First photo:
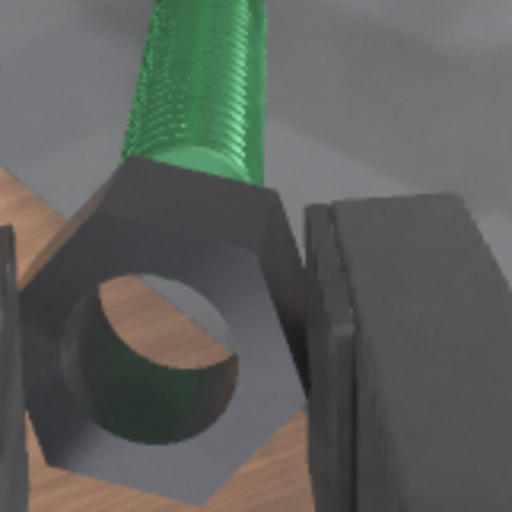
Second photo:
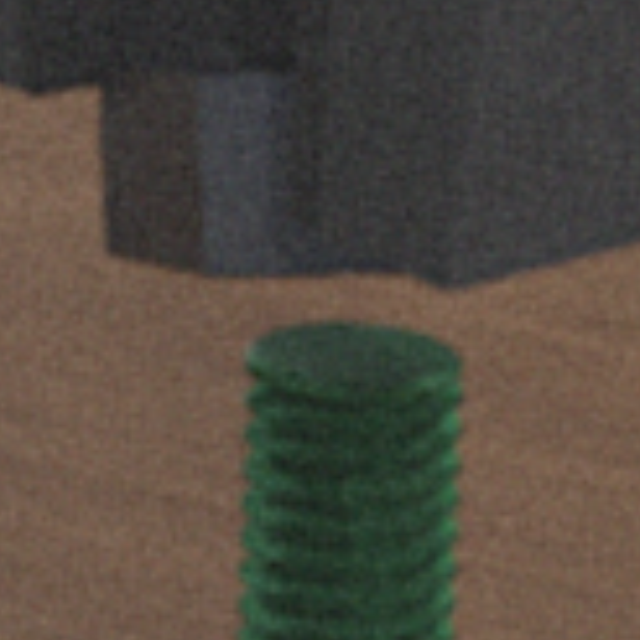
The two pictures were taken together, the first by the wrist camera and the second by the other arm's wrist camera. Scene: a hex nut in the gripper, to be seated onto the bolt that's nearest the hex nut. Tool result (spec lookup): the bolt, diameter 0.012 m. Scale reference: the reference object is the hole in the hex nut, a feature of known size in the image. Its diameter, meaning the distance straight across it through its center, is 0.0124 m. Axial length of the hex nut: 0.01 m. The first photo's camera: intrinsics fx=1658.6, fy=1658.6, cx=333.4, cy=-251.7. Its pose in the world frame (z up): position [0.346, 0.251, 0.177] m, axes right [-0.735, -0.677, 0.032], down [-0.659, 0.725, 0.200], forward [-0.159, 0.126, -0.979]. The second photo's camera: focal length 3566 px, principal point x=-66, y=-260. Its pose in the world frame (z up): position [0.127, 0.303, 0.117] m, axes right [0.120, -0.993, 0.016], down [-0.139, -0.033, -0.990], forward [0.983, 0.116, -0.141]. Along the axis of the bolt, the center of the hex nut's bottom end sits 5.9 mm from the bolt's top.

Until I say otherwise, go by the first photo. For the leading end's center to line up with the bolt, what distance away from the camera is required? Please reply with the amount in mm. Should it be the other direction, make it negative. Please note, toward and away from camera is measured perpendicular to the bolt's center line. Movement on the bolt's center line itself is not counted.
-2.9
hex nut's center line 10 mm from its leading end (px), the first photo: x=149, y=359
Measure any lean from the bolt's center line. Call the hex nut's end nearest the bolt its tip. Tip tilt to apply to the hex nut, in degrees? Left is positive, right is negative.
+9°
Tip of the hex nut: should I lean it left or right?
Left.
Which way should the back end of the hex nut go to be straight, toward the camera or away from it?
Away from the camera, by 2°.
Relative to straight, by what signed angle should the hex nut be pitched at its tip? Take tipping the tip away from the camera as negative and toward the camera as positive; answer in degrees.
+2°
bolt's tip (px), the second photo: x=354, y=351
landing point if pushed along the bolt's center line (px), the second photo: x=312, y=360
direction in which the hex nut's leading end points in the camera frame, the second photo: [0.03, 1.00, -0.02]
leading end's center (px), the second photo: x=315, y=253
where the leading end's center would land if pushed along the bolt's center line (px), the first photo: x=185, y=250
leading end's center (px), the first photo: x=180, y=290
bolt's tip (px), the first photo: x=185, y=216
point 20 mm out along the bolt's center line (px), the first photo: x=169, y=362
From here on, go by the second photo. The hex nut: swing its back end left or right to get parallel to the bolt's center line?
right
